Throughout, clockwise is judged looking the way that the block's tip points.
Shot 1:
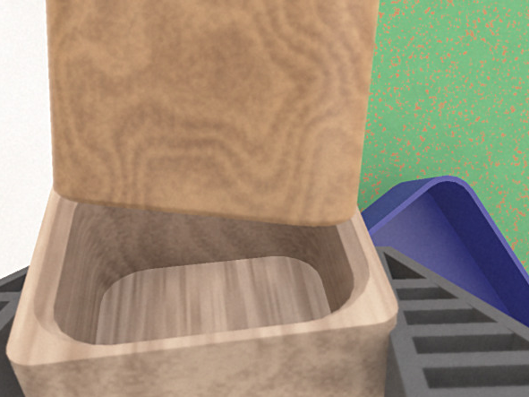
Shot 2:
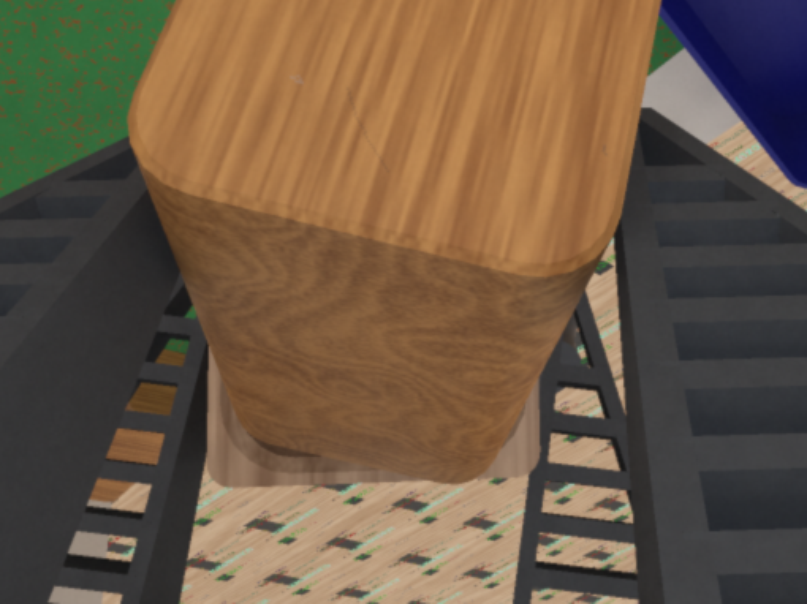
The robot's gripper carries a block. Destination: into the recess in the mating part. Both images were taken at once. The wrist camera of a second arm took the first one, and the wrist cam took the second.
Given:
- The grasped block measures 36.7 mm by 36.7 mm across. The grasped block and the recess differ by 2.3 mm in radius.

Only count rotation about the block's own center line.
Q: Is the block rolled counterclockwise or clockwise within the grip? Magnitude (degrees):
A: 12° clockwise

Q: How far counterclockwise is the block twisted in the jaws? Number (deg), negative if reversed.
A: -12
